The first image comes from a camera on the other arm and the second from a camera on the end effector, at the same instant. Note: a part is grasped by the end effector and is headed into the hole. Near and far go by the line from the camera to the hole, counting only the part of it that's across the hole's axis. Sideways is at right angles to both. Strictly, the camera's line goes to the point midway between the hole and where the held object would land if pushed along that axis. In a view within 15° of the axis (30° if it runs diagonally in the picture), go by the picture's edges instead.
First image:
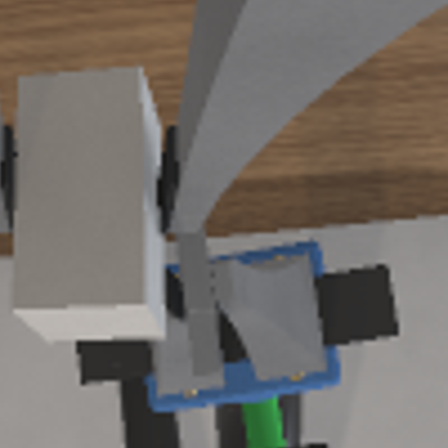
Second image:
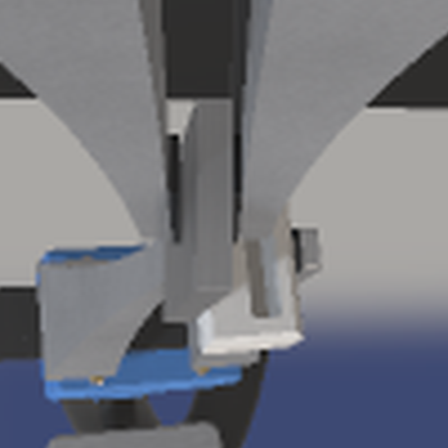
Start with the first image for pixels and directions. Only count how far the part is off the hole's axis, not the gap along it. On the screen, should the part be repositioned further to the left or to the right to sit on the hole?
It should be repositioned further to the left.

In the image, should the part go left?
Yes

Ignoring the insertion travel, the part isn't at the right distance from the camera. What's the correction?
Move it farther from the camera.

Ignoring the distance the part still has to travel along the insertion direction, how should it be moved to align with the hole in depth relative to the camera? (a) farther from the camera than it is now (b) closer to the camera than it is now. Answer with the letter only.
a

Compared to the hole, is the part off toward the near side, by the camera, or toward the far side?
Toward the near side, 6.6 mm.

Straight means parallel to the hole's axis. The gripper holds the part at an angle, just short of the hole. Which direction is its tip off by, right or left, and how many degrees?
Right, 4 degrees

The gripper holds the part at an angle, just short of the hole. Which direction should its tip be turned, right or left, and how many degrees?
Left, 4 degrees
